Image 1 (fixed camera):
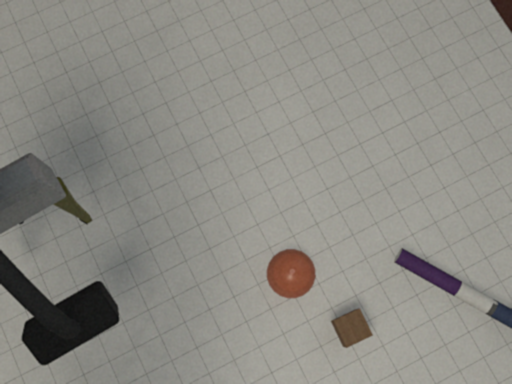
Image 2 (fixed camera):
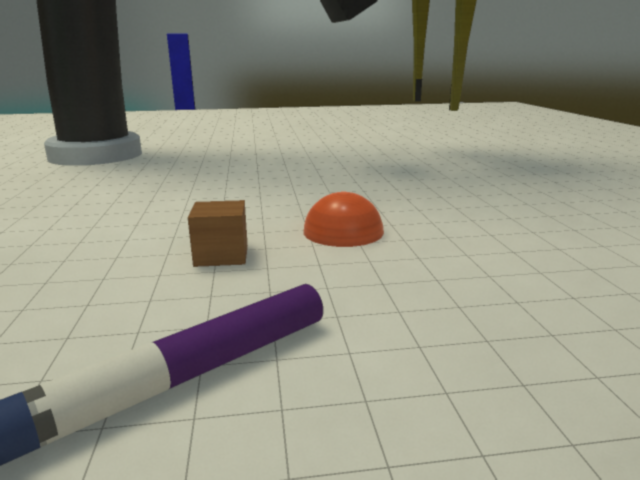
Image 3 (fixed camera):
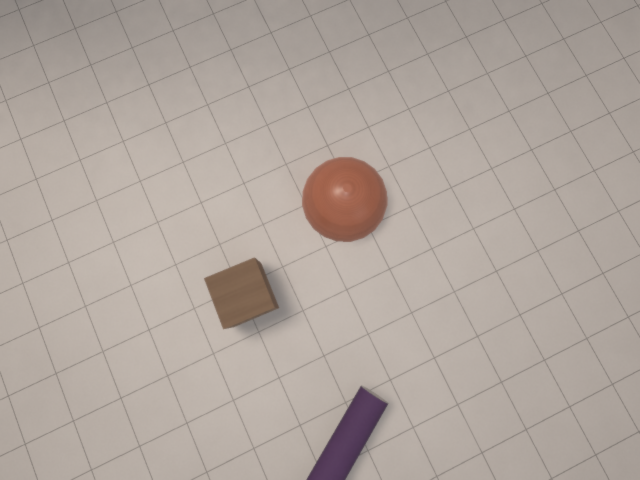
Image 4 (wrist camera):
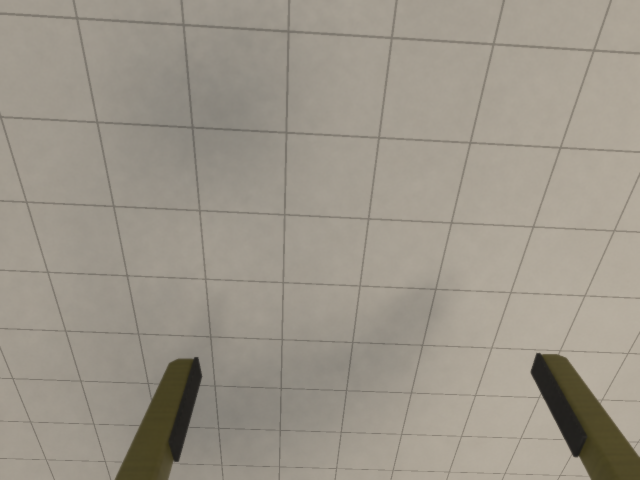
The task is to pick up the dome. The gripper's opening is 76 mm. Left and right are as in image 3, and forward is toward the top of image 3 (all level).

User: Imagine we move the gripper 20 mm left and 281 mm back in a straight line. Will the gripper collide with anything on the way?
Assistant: No
